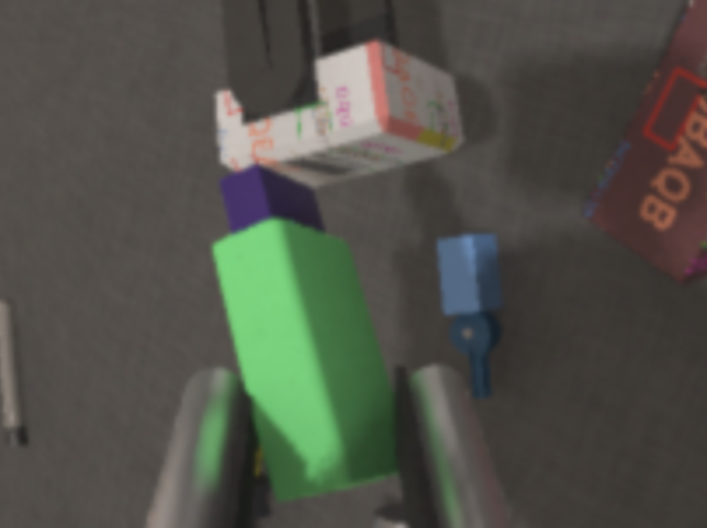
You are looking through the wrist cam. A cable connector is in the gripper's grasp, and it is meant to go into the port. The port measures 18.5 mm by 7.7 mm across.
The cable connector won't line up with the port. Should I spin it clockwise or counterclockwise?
Spin it 7° counterclockwise.
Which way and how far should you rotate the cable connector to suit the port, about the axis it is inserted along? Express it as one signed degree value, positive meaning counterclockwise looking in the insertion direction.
+7°
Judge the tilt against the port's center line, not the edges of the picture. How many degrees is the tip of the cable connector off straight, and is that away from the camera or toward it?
9°, away from the camera
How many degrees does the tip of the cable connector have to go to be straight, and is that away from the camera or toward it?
9°, toward the camera
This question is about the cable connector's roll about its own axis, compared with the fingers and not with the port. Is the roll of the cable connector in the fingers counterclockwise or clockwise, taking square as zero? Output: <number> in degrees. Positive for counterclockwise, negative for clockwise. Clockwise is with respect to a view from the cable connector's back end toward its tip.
+29
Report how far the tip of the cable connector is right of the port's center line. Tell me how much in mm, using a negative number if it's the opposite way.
-10.8
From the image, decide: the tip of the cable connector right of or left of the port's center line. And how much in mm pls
10.8 mm left
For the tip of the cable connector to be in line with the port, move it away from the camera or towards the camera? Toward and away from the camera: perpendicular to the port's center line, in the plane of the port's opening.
away
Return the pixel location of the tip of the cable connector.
[267, 183]
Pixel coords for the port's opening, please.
[327, 165]
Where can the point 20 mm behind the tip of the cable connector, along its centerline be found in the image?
[298, 300]
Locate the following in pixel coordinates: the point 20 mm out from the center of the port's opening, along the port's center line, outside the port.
[339, 265]
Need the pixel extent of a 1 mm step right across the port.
5.1
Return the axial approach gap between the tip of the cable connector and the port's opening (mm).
9.1
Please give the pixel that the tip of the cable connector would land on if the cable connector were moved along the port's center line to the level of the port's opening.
[262, 129]
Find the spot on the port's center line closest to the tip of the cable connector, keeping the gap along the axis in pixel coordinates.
[332, 210]
